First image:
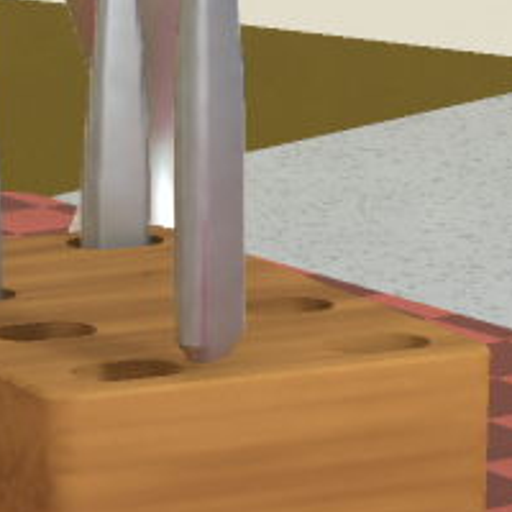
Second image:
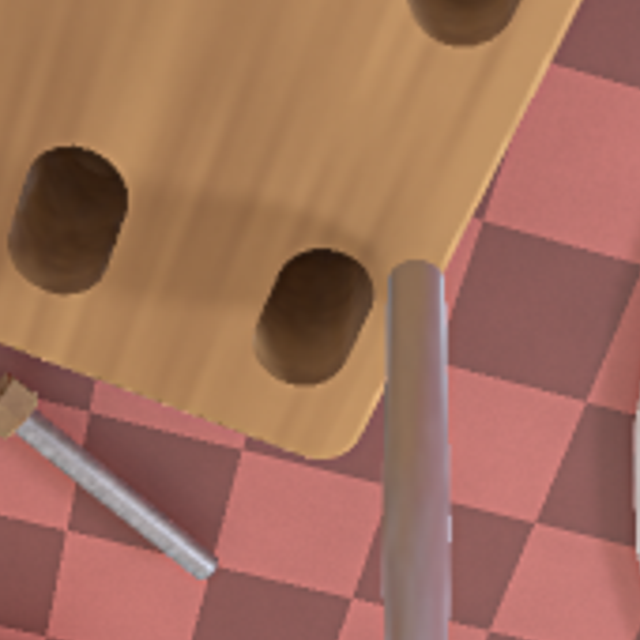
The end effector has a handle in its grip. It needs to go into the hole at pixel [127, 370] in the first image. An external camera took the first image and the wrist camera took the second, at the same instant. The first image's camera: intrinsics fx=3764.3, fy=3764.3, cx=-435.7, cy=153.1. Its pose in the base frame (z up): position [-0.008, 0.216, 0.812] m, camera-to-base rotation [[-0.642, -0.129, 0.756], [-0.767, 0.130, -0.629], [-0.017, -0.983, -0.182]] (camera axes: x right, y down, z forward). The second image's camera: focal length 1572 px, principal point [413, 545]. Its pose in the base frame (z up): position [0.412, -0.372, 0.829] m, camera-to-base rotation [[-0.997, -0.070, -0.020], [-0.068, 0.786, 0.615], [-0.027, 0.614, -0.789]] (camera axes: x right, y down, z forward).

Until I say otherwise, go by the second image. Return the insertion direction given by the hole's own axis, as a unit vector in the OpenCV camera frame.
[0.03, -0.61, 0.79]
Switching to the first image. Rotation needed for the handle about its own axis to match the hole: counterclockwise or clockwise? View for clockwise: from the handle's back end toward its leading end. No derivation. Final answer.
clockwise
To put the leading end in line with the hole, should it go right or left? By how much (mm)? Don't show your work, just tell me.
14.1 mm left
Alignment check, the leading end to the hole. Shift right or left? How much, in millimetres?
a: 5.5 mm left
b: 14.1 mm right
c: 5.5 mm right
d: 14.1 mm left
d
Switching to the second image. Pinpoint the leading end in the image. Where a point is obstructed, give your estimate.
[415, 295]
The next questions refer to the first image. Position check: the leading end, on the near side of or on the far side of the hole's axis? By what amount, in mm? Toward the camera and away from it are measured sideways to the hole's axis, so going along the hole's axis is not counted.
3.5 mm to the near side
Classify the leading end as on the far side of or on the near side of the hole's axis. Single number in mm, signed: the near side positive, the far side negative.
3.5
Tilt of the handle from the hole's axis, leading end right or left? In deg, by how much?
1.1° right
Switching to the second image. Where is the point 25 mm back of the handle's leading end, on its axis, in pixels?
[416, 416]
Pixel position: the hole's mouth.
[312, 319]
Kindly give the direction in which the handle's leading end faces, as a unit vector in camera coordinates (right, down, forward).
[0.00, -0.67, 0.75]
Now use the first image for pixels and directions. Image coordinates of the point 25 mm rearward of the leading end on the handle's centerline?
[209, 218]
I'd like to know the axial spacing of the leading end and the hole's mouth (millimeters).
3.6
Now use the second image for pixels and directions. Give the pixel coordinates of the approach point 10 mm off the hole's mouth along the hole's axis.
[306, 359]
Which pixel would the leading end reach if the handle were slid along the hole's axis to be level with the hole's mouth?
[416, 281]
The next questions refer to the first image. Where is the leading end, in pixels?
[209, 356]
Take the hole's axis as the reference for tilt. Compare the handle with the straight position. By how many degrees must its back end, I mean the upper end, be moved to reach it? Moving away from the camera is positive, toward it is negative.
+4.0°
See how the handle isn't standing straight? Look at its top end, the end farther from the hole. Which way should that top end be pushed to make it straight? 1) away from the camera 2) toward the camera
1
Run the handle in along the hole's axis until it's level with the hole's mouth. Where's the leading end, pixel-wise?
[209, 376]
